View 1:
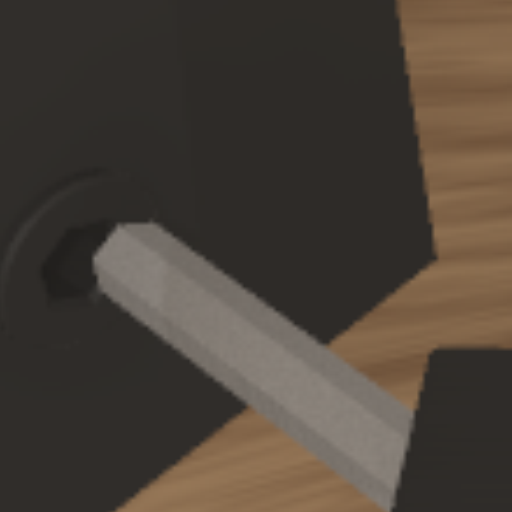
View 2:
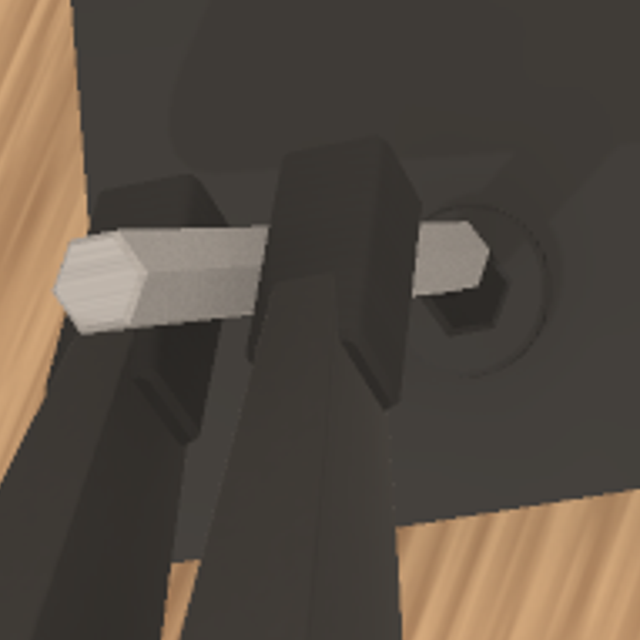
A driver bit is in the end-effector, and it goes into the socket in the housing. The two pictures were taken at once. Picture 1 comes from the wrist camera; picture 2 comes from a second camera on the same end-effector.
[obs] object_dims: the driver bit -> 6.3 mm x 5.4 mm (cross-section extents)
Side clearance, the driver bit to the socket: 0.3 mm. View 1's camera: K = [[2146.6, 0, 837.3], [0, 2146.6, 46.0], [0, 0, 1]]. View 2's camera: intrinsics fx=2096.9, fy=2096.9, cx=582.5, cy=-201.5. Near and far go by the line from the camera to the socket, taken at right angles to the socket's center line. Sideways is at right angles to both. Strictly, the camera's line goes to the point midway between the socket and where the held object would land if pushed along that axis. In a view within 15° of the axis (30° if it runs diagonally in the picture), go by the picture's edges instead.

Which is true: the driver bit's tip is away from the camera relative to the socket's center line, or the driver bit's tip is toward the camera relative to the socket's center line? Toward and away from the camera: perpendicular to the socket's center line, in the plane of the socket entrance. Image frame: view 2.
away

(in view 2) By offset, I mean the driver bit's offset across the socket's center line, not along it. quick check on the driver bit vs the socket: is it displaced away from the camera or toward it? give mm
away from the camera, 0.7 mm

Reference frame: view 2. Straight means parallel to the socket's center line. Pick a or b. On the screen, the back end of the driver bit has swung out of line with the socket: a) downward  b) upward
a

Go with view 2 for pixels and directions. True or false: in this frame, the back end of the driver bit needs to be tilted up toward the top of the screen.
True

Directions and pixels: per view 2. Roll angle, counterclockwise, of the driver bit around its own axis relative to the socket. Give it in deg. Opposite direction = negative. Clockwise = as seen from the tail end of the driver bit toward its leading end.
0
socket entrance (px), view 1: (84,264)
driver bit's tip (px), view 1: (124,254)
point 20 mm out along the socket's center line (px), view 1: (265,384)
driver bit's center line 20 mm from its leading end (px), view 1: (289,377)
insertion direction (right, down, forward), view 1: [-0.80, -0.37, 0.47]
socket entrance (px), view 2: (465,288)
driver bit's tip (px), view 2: (457,257)
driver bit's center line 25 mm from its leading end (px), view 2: (342,265)
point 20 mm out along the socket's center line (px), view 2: (382,278)
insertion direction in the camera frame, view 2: [0.27, 0.26, 0.93]
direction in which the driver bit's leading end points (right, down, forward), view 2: [0.28, 0.18, 0.94]
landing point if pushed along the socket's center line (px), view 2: (462,257)
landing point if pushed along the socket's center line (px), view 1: (112,246)
